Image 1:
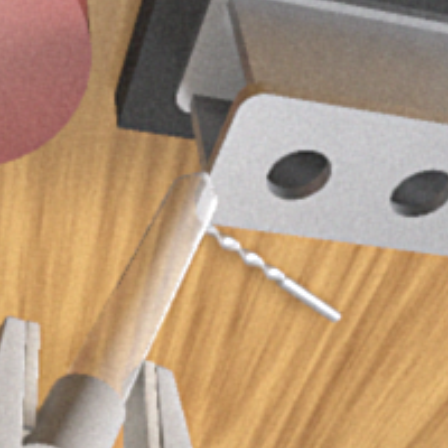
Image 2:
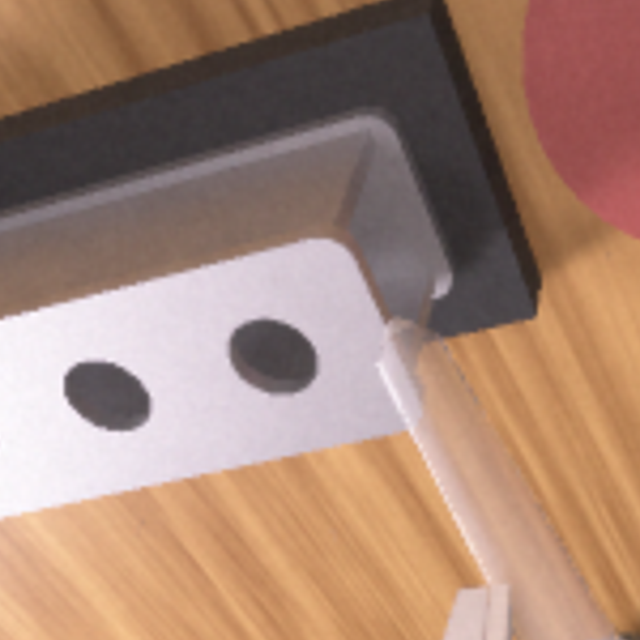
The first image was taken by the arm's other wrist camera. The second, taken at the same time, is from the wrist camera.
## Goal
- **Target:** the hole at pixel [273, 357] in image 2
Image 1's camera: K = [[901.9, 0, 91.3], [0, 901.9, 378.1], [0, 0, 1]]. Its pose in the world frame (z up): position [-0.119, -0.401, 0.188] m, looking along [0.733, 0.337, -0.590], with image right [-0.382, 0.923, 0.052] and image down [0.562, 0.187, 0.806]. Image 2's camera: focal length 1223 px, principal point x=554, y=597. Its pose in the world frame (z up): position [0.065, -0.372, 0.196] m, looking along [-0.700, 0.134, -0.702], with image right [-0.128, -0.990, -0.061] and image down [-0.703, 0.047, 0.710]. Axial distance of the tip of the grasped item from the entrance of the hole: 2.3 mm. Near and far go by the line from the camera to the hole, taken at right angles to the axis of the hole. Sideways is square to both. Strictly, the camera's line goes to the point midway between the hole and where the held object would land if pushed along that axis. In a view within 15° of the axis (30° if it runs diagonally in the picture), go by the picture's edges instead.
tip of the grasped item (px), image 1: x=202, y=176
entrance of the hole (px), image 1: x=299, y=175
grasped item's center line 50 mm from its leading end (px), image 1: x=125, y=328
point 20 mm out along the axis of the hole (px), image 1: x=319, y=249
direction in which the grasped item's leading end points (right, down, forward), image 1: [0.32, -0.62, 0.71]
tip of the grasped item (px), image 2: x=394, y=325
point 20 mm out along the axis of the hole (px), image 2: x=238, y=446
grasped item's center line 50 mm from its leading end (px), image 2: x=525, y=562
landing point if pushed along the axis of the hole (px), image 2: x=397, y=316
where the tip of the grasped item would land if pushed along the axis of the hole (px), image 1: x=201, y=168
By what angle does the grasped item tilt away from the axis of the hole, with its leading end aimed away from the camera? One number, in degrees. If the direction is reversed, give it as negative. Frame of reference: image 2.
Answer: 10
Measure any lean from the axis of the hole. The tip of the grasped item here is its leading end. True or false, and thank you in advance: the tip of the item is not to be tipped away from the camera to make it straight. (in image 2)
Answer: True
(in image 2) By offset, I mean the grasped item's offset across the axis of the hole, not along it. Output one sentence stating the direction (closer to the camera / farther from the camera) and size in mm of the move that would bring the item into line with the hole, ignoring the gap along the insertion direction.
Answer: Move it 13.9 mm farther from the camera.
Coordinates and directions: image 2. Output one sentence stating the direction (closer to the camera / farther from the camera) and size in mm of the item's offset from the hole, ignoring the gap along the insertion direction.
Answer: The item is 13.9 mm closer to the camera.
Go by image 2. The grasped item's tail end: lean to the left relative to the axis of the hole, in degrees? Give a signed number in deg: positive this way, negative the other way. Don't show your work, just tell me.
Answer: -23
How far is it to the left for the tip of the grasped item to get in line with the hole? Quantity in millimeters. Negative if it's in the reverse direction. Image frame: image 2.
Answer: 14.1
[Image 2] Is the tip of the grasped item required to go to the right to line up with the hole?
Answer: no
